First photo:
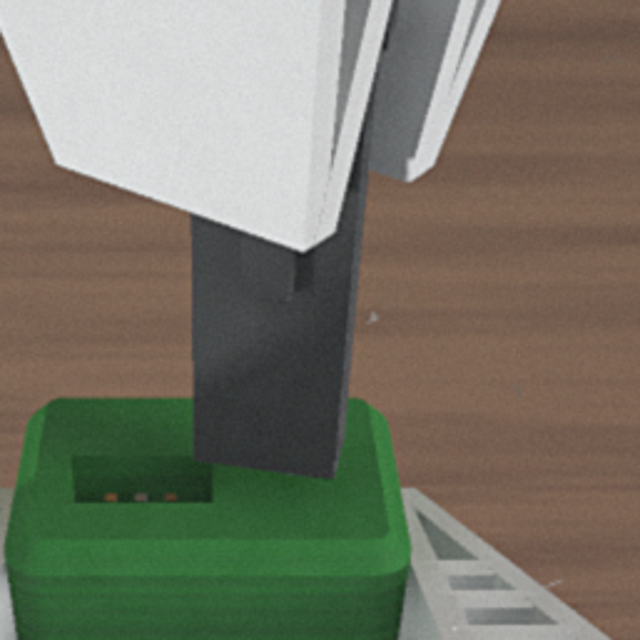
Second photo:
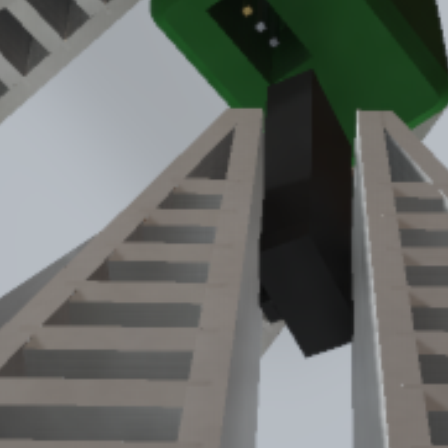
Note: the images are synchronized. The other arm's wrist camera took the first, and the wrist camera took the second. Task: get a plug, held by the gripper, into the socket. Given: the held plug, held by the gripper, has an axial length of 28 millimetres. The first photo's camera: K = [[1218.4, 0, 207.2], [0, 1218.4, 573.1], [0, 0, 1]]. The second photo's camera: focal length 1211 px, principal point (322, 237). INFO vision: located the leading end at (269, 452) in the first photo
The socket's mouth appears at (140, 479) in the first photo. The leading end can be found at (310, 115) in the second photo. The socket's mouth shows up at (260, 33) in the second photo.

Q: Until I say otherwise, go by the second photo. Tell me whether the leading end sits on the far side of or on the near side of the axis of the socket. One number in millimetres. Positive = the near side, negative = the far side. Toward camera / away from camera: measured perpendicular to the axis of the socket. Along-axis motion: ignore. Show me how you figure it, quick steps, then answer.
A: The second photo: leading end at (310, 115), socket at (260, 33)
The first photo: leading end at (269, 452), socket at (140, 479)
Let g be the gap along the axis, d the offset away from the second photo's camera, and s the offset to the right in the second photo
s ≈ 5.1 mm
In the second photo it looks 7.0 mm out along the axis: 0.42 g + 0.9 d - 0.05 s = 7.0
In the first photo it looks 1.4 mm out along the axis: 0.79 g - 0.43 d + 0.44 s = 1.4
Solving: g = 2.6 mm, d = 6.8 mm
Answer: -6.8
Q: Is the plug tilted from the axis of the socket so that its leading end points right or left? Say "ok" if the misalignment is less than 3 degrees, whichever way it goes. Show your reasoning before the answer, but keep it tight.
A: Leading end at (310, 115)
20 mm back along its center line: (308, 235)
If it were straight, that would be at (308, 235)
The difference has a component of 0.0 px right
At about 12.49 px/mm, that's 0.0 / 12.49 = 0.0 mm
Its tail end leans asin(0.0 / 20) = 0° that way
Answer: ok
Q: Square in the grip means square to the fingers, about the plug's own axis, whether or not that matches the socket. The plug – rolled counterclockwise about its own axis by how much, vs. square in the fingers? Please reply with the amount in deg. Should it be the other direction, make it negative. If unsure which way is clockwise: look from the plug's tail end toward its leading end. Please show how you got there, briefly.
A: Across its leading end, its midline runs from (288, 123) to (332, 106)
Square in the fingers, that would run from (286, 114) to (334, 115)
So it's rolled about 25° counterclockwise
Answer: 25
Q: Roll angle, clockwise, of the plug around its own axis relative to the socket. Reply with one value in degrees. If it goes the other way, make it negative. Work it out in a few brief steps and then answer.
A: Across its leading end, its midline runs from (288, 123) to (332, 106)
Matched to the socket, that would run from (291, 127) to (329, 102)
So it's rolled about 13° clockwise
Answer: 13
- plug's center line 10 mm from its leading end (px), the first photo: (275, 315)
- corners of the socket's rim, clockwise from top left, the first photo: (70, 456), (212, 456), (212, 503), (64, 503)
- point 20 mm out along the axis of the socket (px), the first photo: (126, 192)
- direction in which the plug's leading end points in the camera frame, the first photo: [0.00, 0.74, 0.67]
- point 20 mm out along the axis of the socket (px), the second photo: (249, 141)
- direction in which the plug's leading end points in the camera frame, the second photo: [0.00, -0.57, 0.82]
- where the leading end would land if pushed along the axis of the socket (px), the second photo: (310, 101)
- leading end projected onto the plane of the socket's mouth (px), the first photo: (268, 484)
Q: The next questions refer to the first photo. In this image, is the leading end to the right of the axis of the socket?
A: yes
